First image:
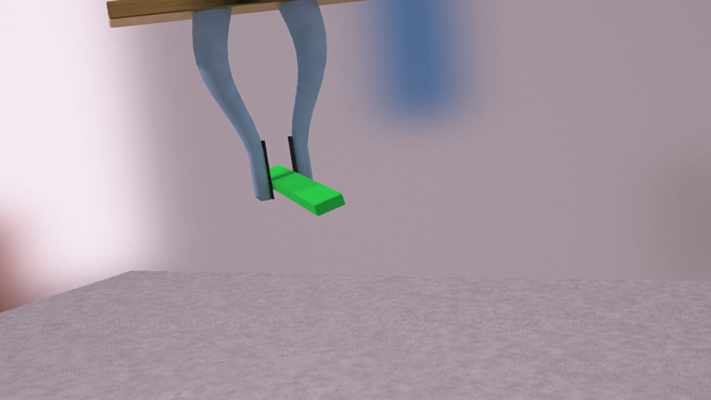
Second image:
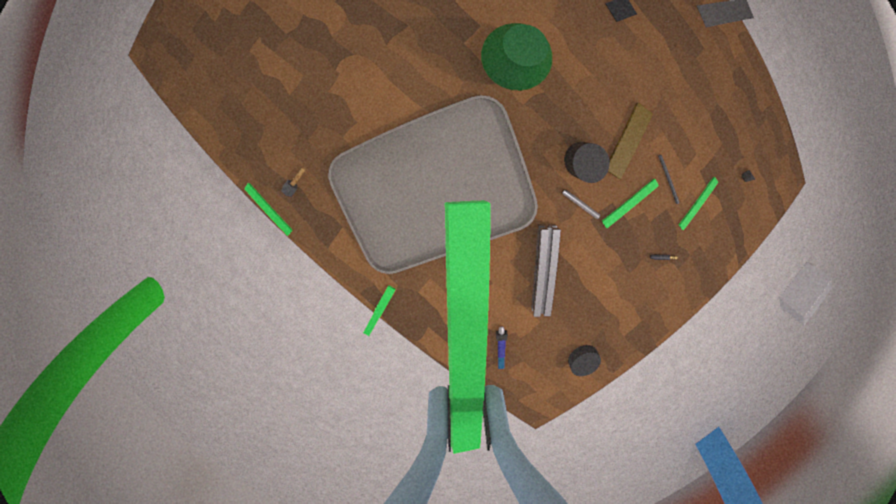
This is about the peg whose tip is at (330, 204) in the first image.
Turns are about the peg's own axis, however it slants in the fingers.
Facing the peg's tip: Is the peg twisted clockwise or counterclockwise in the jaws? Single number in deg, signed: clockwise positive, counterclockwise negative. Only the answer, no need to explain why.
-12.5
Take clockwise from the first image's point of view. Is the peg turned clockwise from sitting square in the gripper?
No
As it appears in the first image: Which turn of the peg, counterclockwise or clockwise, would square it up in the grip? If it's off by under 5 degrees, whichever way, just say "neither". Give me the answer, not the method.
Clockwise
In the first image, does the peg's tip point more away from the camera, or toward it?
Toward
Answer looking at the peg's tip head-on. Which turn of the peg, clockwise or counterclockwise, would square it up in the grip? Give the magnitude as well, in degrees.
Clockwise, 12.5 degrees
